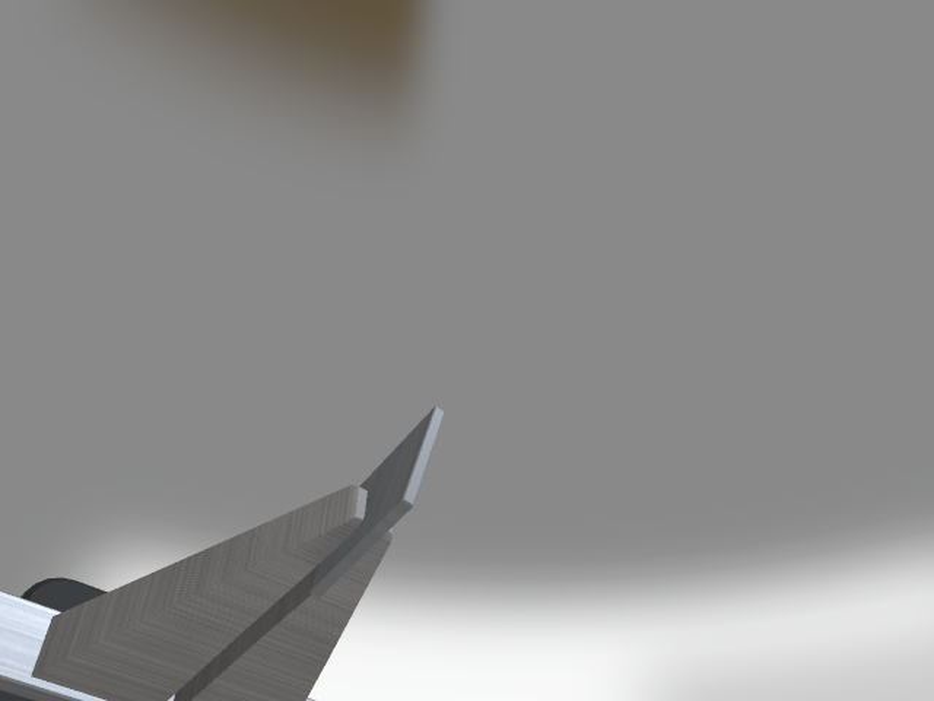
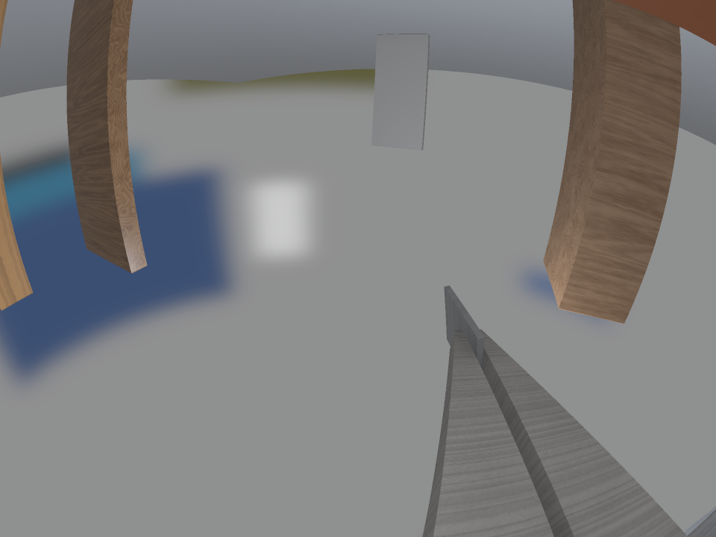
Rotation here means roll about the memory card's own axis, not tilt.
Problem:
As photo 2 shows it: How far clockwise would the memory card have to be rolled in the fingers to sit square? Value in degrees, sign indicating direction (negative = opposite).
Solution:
13

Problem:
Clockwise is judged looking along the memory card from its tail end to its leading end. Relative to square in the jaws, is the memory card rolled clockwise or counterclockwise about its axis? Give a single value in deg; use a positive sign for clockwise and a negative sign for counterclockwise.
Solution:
-13

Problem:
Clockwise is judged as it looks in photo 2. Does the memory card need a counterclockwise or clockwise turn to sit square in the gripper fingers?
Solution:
clockwise

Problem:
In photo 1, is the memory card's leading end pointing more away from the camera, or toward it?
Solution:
toward

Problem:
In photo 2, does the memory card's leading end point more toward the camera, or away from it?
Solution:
away

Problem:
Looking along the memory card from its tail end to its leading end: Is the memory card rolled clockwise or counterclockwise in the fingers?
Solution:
counterclockwise
